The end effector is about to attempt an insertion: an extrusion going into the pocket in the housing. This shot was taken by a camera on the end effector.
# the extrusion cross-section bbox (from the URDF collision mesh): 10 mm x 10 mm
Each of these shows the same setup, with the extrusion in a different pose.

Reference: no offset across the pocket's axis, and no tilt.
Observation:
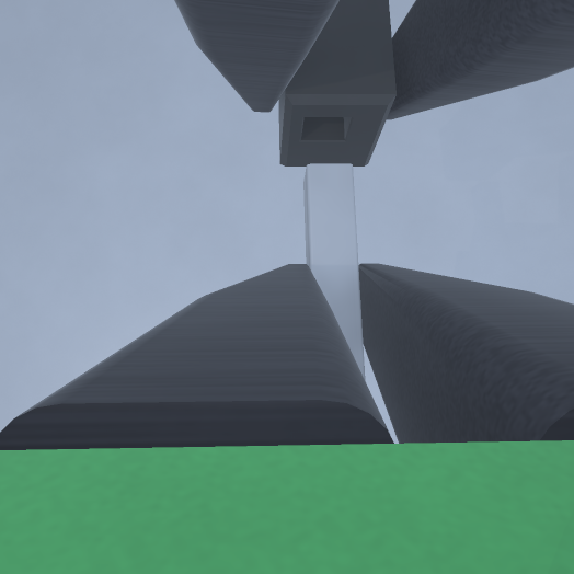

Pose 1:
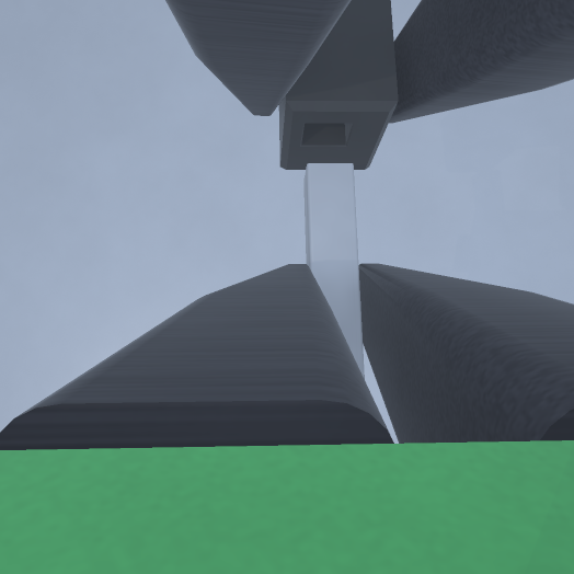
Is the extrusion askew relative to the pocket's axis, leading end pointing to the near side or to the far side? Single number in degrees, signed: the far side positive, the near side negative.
0
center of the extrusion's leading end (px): (327, 172)
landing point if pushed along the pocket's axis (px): (326, 135)

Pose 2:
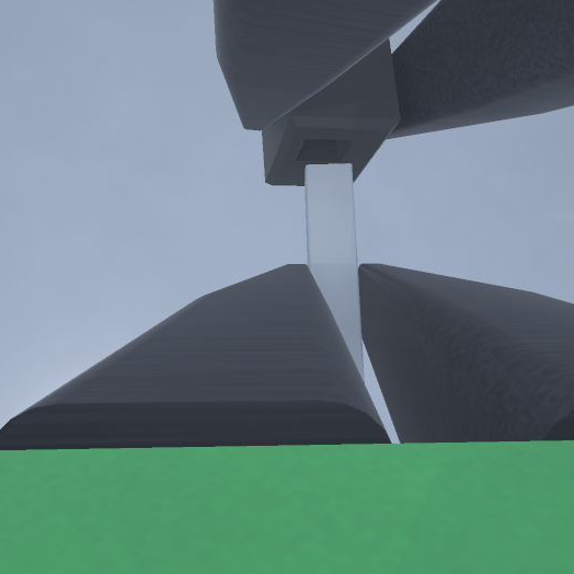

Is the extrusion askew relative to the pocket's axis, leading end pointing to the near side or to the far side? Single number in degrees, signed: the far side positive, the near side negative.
1
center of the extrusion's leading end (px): (327, 174)
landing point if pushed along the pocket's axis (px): (325, 155)

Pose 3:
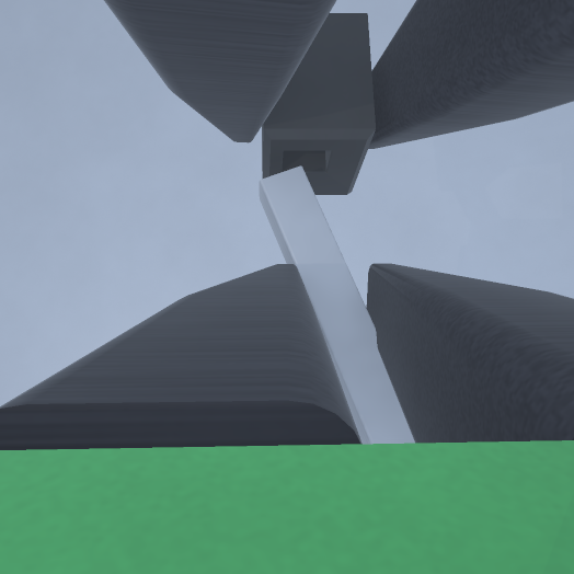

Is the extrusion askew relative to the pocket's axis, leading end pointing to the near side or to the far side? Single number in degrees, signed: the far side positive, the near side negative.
1
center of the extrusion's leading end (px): (280, 183)
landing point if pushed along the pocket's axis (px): (279, 162)
